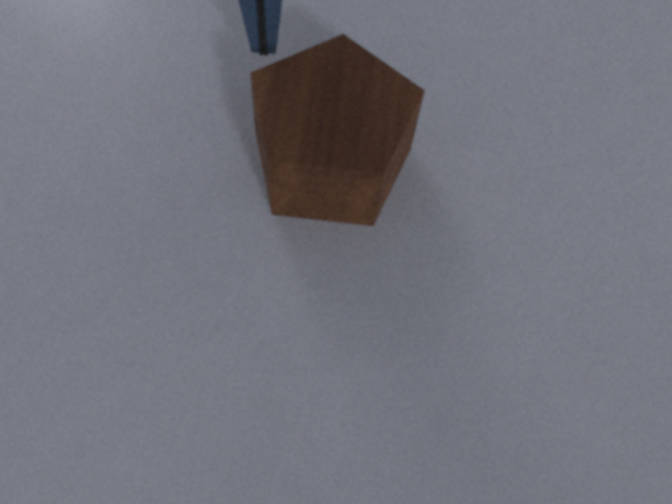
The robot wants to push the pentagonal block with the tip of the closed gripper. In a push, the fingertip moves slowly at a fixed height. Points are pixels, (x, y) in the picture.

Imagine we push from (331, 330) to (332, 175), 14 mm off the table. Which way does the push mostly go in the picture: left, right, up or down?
up

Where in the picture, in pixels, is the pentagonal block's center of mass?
(331, 134)

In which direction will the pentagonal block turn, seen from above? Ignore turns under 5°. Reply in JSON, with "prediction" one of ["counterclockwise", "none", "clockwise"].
{"prediction": "none"}
